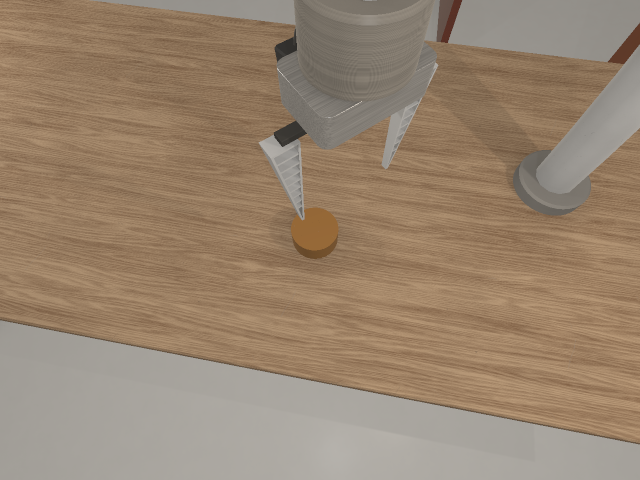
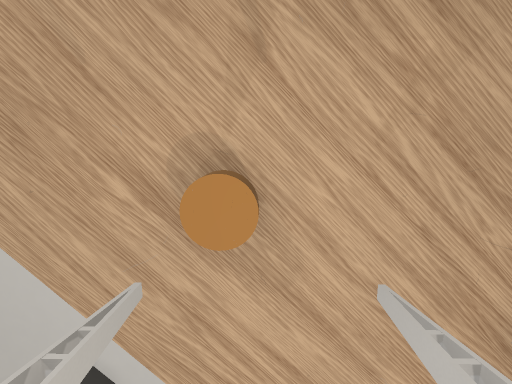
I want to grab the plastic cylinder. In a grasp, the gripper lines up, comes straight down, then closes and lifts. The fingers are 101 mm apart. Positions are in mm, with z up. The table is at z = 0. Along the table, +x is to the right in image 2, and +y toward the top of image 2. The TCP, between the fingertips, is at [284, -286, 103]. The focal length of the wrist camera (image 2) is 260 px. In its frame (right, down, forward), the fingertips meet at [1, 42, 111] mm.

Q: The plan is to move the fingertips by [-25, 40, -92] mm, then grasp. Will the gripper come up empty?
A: Yes.

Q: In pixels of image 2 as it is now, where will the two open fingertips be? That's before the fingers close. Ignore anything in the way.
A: [159, 174] and [294, 174]

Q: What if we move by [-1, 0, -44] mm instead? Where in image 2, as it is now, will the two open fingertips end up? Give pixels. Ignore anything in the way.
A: [173, 249] and [343, 250]

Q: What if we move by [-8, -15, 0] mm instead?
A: [126, 320] and [355, 322]

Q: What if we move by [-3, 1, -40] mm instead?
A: [166, 250] and [340, 251]

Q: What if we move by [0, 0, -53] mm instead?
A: [179, 243] and [339, 244]

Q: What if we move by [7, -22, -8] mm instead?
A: [167, 323] and [381, 325]

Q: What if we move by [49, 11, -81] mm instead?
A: [257, 215] and [397, 216]

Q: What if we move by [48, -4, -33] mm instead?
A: [254, 264] and [437, 265]

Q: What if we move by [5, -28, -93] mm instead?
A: [202, 258] and [328, 259]
